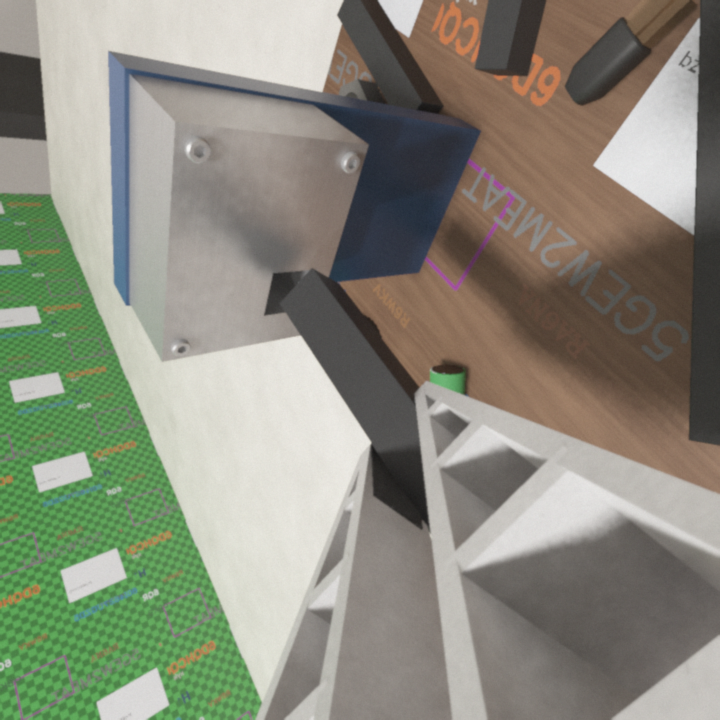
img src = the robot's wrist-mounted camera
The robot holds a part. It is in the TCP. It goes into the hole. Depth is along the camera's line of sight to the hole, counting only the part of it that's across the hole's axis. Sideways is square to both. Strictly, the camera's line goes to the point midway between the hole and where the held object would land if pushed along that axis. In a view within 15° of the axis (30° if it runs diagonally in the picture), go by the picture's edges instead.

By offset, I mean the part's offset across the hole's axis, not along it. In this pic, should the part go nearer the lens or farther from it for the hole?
Farther
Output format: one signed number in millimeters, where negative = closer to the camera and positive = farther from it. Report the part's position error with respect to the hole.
-5
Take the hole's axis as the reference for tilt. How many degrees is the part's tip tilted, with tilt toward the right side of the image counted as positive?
5°
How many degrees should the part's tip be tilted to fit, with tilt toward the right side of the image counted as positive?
-5°
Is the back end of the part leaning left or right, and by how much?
Left, 5°
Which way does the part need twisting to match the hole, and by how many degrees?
Counterclockwise, 29°
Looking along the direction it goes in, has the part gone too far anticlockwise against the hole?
No
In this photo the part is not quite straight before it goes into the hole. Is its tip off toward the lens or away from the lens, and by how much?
Toward the lens, 2°
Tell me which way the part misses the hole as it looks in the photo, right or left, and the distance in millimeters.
Right, 5 millimeters
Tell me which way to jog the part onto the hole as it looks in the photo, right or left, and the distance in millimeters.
Left, 5 millimeters
